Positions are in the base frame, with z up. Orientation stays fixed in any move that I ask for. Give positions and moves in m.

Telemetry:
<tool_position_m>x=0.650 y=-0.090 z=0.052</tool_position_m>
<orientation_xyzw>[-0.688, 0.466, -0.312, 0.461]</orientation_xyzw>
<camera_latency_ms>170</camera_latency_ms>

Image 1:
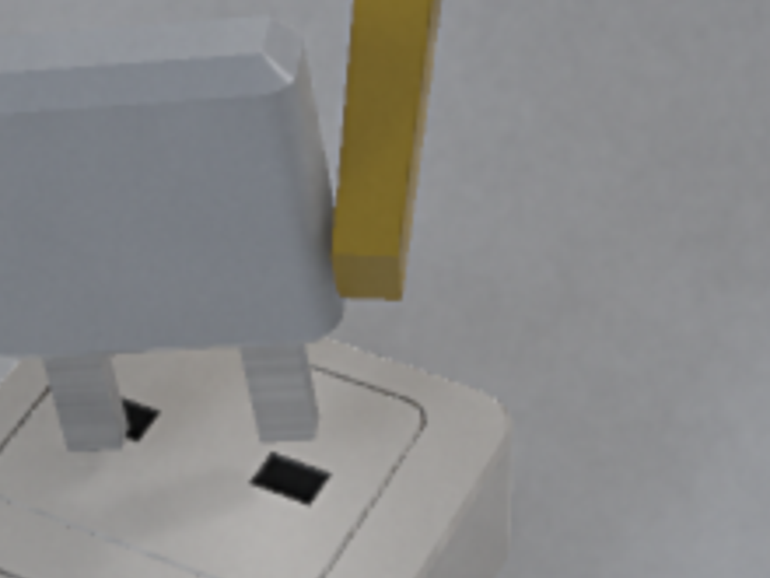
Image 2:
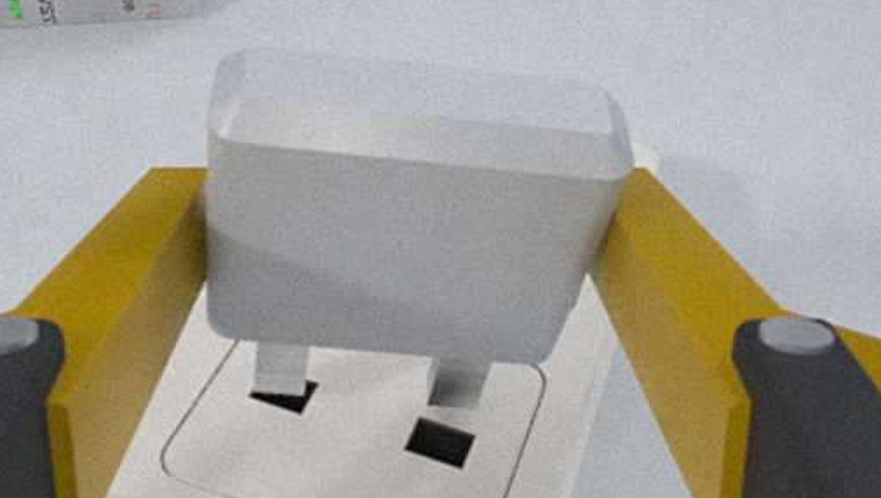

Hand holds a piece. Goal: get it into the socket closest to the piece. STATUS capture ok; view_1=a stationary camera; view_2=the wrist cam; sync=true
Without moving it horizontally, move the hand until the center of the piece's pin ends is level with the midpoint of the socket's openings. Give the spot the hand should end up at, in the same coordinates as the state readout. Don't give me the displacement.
x=0.650 y=-0.090 z=0.049
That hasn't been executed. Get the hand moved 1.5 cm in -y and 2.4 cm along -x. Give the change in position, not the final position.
x=-0.024 y=-0.015 z=0.000
